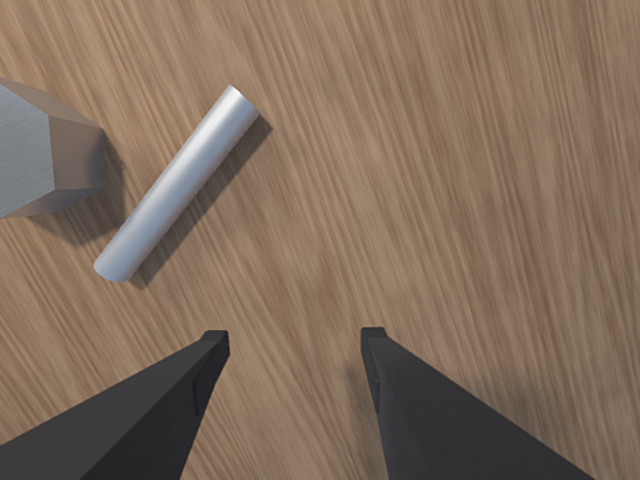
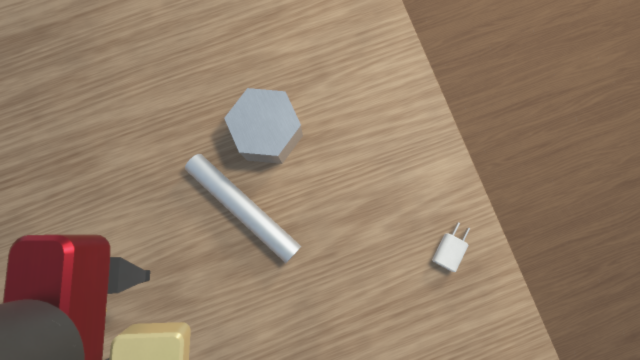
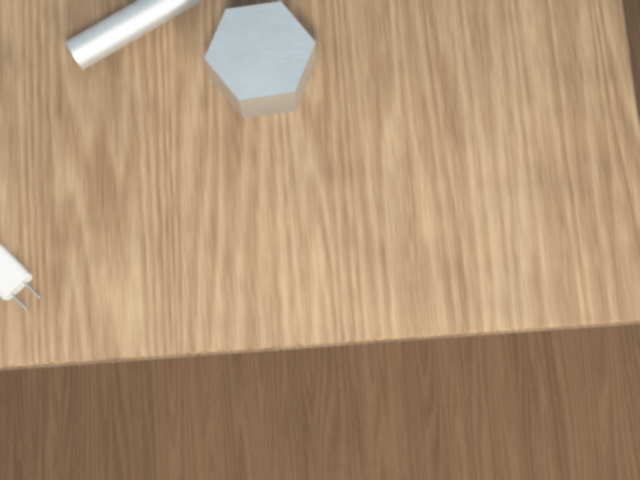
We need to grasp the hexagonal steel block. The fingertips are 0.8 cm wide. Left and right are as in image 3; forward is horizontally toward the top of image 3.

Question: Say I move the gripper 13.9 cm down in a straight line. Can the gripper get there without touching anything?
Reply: No.
